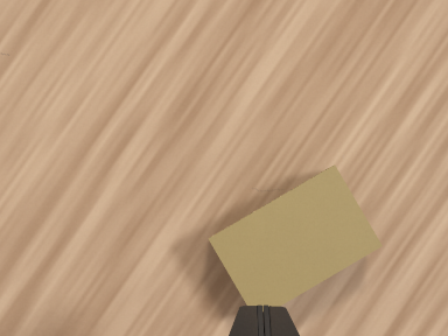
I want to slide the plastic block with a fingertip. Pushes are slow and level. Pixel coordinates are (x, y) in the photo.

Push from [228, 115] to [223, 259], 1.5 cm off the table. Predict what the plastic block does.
It slides, and turns counterclockwise by about 30° (seen from above).
